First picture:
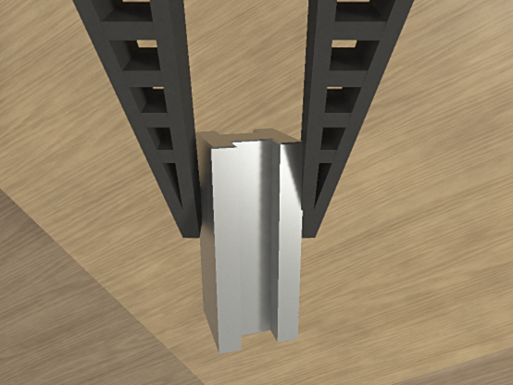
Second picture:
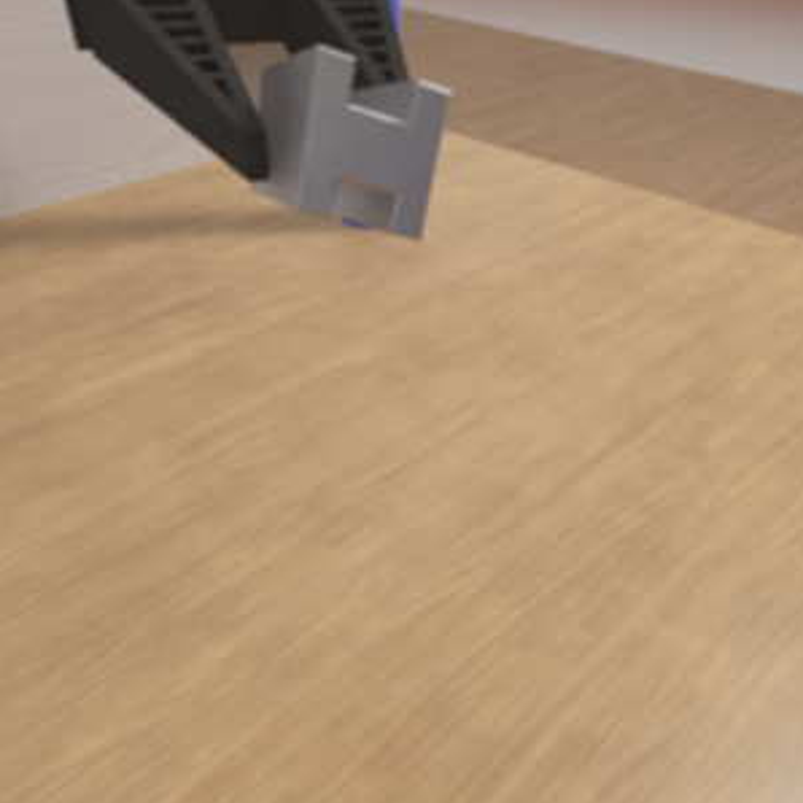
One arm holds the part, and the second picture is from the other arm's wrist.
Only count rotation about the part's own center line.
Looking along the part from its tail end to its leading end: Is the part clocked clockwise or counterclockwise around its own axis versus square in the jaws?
Counterclockwise
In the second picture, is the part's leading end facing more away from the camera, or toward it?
Toward
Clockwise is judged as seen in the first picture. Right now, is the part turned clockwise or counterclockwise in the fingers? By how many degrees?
18° counterclockwise
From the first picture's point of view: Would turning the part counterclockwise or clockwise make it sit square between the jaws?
Clockwise
